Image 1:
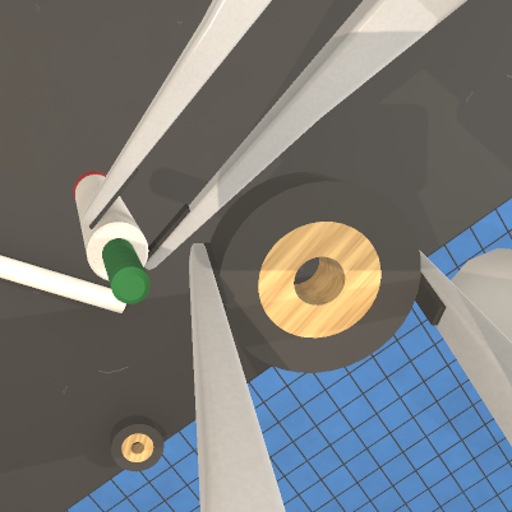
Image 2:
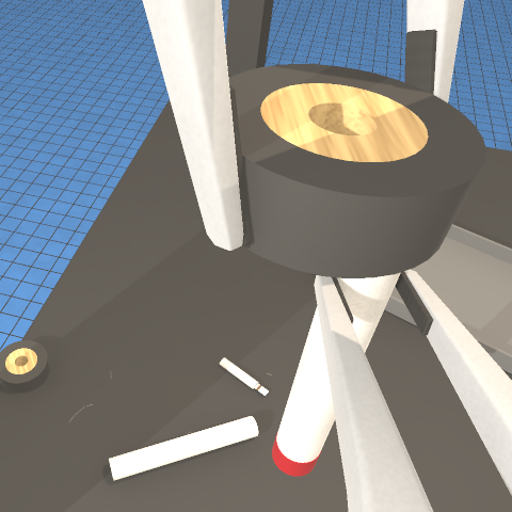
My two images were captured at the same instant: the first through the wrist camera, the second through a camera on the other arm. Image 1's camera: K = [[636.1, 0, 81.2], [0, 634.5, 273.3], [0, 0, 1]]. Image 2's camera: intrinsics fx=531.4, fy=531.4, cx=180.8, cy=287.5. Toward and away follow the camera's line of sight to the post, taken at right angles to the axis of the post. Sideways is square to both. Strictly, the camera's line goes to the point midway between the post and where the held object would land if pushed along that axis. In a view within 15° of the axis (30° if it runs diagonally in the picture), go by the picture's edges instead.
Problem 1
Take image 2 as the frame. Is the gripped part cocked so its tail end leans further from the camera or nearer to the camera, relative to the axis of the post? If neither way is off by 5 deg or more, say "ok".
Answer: ok

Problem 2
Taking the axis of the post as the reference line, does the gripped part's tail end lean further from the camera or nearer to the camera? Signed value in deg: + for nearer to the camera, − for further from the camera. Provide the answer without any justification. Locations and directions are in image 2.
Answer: -2

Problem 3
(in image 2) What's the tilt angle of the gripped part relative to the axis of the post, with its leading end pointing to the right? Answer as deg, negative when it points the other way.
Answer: -1

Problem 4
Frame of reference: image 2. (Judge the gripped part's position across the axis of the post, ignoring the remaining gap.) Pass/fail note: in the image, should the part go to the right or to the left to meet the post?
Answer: To the right

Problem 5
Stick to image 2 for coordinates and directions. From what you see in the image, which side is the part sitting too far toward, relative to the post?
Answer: The left

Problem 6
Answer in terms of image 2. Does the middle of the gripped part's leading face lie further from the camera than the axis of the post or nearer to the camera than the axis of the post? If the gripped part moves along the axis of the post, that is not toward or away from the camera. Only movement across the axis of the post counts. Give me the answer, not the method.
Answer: Nearer

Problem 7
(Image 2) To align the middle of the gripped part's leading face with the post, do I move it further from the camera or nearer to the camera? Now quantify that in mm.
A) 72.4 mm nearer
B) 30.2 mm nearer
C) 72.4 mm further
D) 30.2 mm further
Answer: D
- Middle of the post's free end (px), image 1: [131, 287]
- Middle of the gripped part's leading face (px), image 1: [296, 262]
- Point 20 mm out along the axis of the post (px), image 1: [145, 323]
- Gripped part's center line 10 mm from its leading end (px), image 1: [314, 277]
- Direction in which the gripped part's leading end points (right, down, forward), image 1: [0.00, -0.28, 0.96]
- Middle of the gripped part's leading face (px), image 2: [319, 199]
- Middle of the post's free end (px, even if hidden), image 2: [414, 135]
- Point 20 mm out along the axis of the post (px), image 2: [458, 18]
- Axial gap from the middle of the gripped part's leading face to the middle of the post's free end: 2.5 mm
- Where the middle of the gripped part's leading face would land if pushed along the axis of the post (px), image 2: [315, 213]
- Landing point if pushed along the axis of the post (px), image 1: [291, 258]
